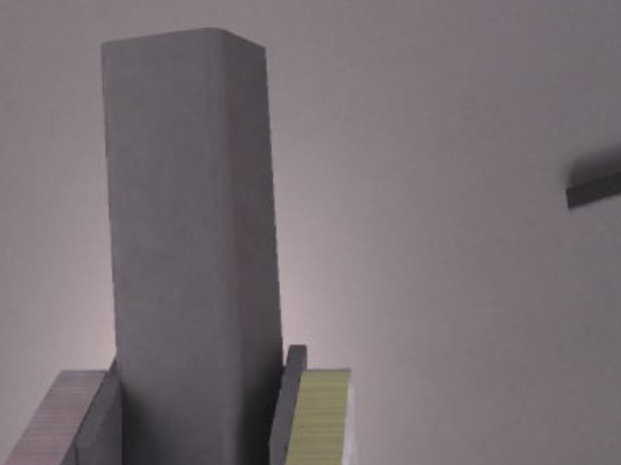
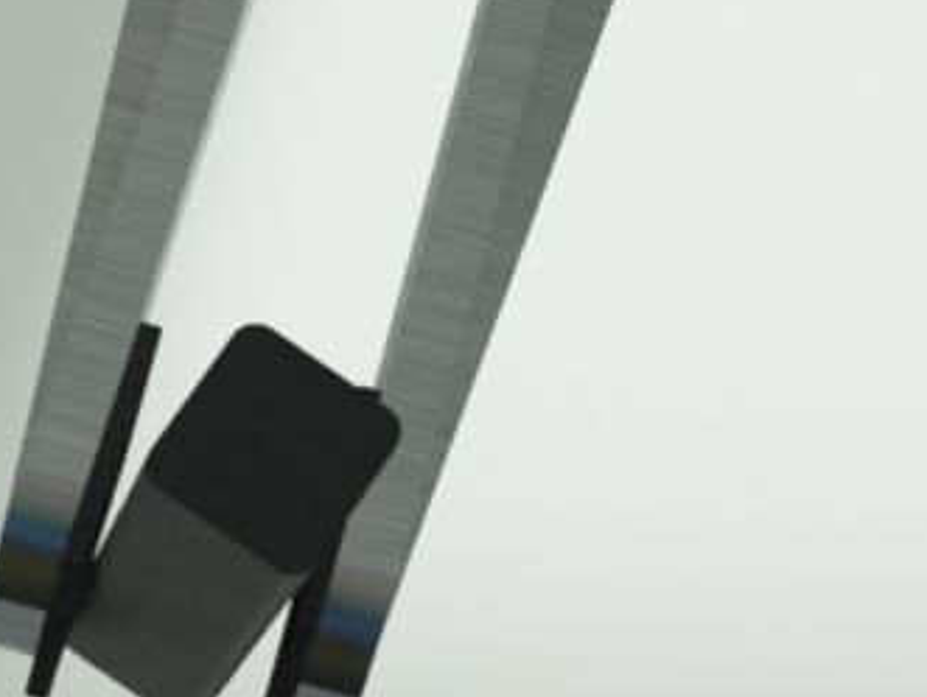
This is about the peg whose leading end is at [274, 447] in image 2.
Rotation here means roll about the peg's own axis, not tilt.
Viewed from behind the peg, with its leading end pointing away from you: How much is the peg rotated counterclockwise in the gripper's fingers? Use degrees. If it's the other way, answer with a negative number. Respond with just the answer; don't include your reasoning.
18
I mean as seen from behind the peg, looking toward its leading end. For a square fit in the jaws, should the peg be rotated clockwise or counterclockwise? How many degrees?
clockwise, 18°
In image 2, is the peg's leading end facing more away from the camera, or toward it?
toward
